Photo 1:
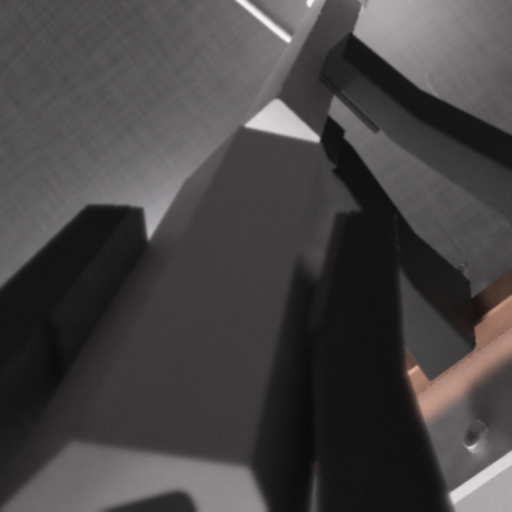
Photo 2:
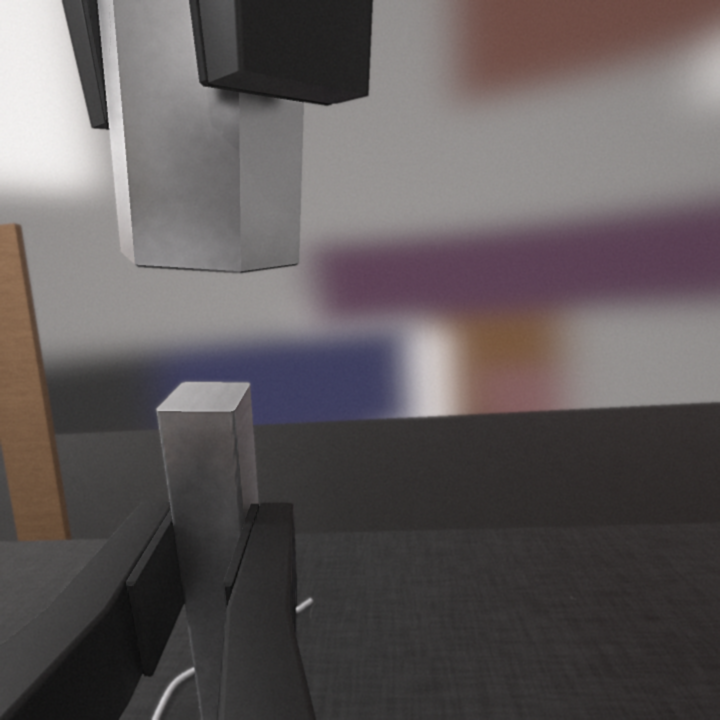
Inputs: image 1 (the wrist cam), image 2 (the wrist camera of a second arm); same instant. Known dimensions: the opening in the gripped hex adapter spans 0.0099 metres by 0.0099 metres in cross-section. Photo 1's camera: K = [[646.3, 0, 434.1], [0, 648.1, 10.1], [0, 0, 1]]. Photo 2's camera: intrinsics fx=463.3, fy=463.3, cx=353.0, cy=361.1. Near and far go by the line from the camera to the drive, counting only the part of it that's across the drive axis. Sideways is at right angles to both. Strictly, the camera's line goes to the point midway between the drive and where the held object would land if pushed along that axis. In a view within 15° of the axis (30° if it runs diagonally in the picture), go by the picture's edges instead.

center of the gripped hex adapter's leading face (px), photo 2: [211, 260]
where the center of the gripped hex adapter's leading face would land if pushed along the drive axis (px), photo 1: [293, 131]
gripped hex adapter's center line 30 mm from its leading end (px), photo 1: [199, 389]
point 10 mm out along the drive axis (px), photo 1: [261, 172]
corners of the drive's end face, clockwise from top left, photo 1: [232, 136], [276, 97], [321, 139], [278, 177]
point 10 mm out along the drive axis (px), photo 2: [198, 319]
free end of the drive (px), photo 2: [206, 395]

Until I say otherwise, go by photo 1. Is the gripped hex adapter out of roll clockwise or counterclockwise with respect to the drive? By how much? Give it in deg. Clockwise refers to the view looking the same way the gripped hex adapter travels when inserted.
clockwise, 27°

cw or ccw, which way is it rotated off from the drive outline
cw
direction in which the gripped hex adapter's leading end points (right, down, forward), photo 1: [-0.07, -0.25, 0.97]

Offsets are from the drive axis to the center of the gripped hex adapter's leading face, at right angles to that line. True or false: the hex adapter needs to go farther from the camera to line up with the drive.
True

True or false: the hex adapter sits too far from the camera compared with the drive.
False

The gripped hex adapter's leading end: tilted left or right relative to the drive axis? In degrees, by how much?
left, 2°

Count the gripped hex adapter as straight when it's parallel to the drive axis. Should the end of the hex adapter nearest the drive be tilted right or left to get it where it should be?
right
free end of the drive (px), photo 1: [277, 137]
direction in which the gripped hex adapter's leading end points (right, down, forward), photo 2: [-0.07, 0.94, 0.32]
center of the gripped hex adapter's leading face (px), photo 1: [267, 195]

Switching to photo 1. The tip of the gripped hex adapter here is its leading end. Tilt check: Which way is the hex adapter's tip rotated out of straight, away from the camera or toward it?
The tip is rotated 3° away from the camera.

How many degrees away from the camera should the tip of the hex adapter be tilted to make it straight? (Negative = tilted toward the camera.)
-3°

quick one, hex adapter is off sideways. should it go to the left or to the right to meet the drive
to the left

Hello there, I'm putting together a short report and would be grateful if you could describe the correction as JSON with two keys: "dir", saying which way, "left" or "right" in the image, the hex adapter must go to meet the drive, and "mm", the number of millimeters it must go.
{"dir": "left", "mm": 1.8}
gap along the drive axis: 17.3 mm
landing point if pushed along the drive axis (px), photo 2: [223, 398]
